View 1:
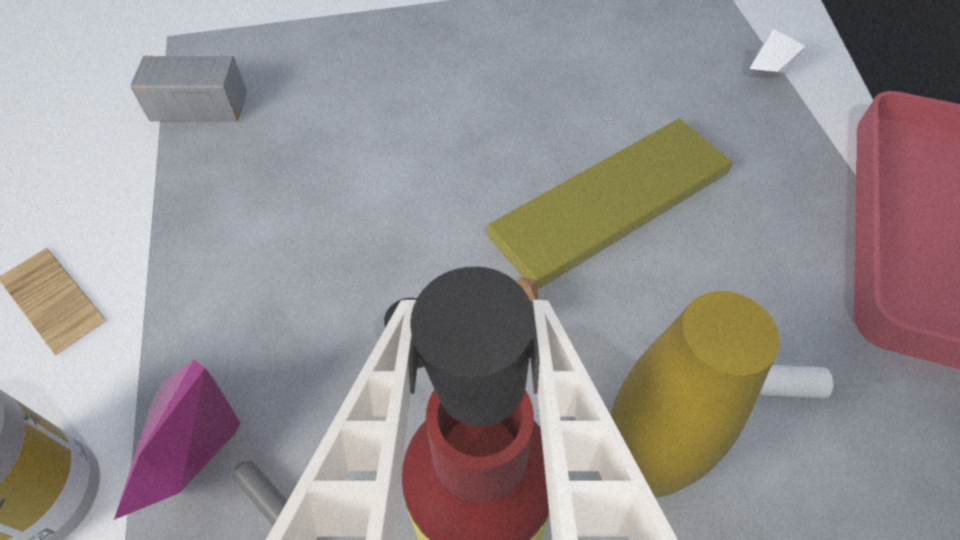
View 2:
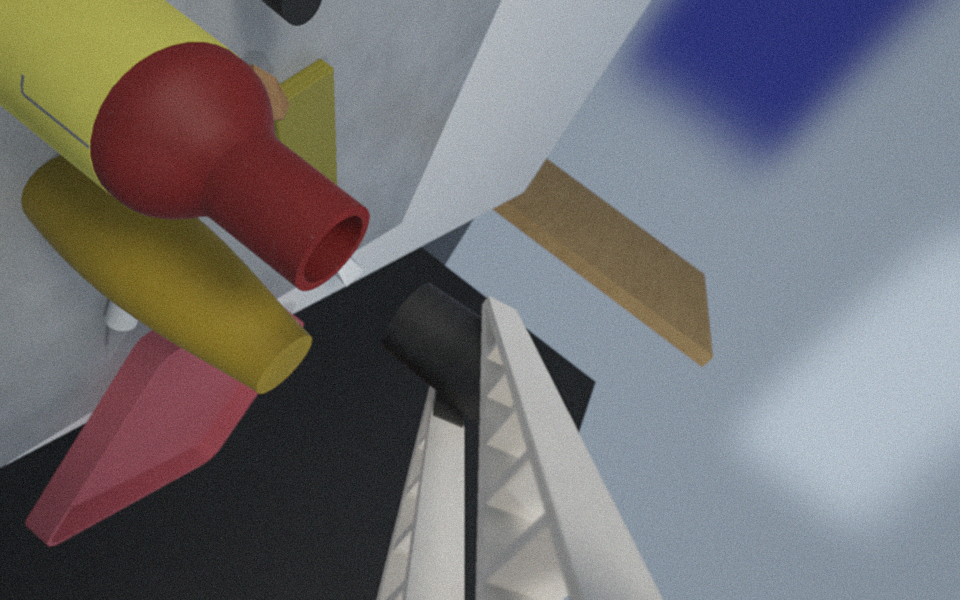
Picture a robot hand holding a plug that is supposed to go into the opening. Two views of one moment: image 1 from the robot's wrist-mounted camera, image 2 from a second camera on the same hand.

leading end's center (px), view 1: (480, 381)
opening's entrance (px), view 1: (479, 414)
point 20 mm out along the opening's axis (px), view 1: (479, 381)
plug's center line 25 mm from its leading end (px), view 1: (473, 328)
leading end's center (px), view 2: (407, 314)
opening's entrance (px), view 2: (334, 249)
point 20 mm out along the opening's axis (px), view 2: (395, 298)
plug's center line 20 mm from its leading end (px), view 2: (472, 363)
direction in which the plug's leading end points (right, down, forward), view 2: [-0.80, -0.58, 0.14]
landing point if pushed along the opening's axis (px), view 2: (328, 252)
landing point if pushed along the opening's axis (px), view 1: (480, 424)

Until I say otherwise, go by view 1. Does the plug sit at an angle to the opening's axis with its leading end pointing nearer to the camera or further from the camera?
further

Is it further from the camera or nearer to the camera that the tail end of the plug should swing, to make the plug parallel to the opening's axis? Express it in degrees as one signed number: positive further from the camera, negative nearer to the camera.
2

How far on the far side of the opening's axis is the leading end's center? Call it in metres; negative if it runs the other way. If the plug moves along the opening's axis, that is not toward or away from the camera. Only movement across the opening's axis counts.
-0.0025

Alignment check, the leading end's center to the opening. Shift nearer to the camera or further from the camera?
further

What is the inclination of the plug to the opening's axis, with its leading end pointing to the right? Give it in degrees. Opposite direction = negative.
3

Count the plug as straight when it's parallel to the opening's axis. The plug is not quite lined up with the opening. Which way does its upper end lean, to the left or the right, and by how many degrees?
To the left, 3°

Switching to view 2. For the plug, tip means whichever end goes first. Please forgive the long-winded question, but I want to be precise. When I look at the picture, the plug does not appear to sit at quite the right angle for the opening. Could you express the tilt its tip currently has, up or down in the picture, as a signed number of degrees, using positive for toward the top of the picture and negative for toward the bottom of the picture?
-2°

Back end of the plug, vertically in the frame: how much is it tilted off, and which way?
2°, up
